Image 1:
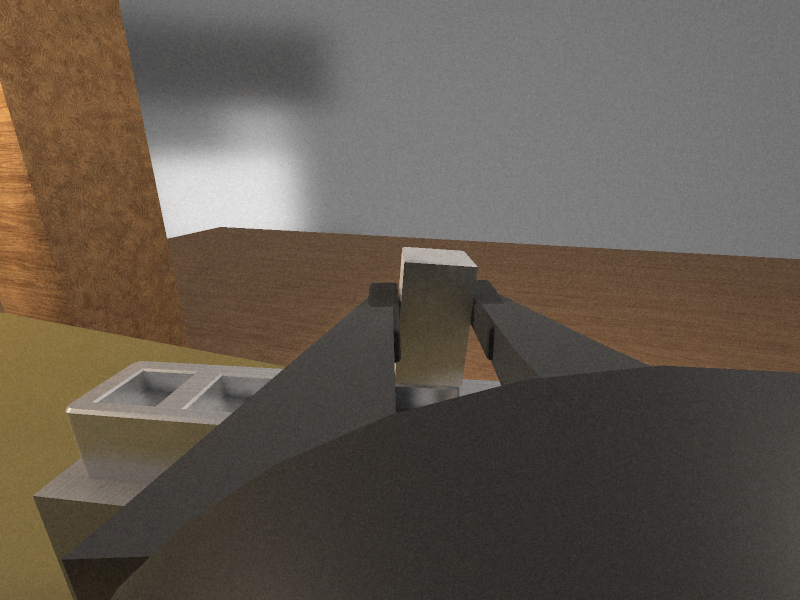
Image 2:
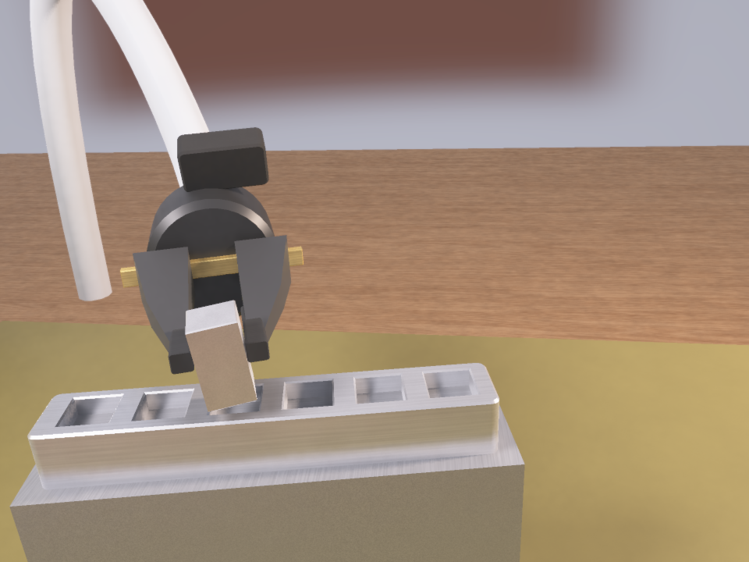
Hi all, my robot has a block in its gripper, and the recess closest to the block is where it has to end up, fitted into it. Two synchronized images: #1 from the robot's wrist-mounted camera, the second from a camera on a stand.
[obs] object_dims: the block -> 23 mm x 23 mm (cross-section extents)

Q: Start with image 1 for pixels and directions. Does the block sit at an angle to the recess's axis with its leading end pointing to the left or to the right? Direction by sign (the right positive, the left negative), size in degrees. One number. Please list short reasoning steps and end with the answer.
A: Leading end at (425, 370)
30 mm back along its center line: (433, 292)
If it were straight, that would be at (425, 293)
The difference has a component of 8.0 px to the right
At about 2.9 px/mm, that's 8.0 / 2.9 = 2.8 mm
Its back end leans asin(2.8 / 30) = 5° that way, so its leading end points to the left
Final answer: -5
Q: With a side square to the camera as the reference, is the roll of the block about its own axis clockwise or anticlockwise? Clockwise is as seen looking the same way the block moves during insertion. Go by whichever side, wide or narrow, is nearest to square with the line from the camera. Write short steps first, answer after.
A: Across its leading end, its midline runs from (395, 368) to (454, 372)
Square to the camera, that would run from (396, 366) to (455, 373)
So it's rolled about 8° anticlockwise
Final answer: Anticlockwise
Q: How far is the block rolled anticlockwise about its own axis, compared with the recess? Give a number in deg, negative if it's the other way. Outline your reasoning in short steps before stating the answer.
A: Across its leading end, its midline runs from (395, 368) to (454, 372)
Matched to the recess, that would run from (396, 366) to (455, 374)
So it's rolled about 10° anticlockwise
Final answer: 10
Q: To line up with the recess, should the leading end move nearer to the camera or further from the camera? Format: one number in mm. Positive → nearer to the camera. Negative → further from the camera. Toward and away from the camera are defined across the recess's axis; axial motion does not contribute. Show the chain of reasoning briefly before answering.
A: Image 1: leading end at (425, 370), recess at (422, 404)
Image 2: leading end at (231, 393), recess at (236, 398)
Let g be the gap along the axis, d the offset away from image 1's camera, and s the offset to the right in image 1
s ≈ 0.9 mm
In image 1 it looks 12.0 mm out along the axis: 0.83 g + 0.55 d = 12.0
In image 2 it looks 2.9 mm out along the axis: 0.85 g - 0.52 d + 0.06 s = 2.9
Solving: g = 8.7 mm, d = 8.7 mm
Final answer: 8.7
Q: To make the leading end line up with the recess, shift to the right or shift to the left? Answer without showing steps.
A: Left
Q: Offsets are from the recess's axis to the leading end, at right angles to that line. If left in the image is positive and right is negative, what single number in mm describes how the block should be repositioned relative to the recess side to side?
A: +0.9 mm
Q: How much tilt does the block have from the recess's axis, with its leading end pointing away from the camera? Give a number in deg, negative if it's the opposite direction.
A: -2
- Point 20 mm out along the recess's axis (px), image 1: (422, 353)
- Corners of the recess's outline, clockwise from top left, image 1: (394, 384), (457, 388), (456, 427), (383, 422)
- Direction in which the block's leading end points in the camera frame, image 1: [-0.08, 0.95, 0.30]
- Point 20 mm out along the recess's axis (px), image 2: (231, 363)
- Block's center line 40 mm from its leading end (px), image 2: (212, 321)
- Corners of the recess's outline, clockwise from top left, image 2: (215, 387), (262, 384), (258, 410), (208, 414)
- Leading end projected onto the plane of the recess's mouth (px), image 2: (234, 408)
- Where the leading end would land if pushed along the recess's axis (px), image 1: (425, 390)
